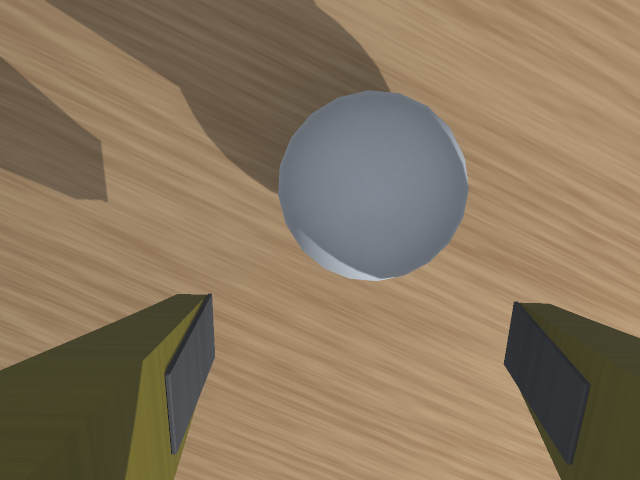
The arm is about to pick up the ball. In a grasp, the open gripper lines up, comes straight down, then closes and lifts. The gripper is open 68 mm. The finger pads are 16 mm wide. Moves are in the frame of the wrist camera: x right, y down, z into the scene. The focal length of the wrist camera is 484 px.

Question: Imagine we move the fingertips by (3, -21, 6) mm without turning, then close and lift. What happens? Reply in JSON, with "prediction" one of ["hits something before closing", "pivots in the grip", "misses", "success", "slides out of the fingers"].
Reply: {"prediction": "success"}
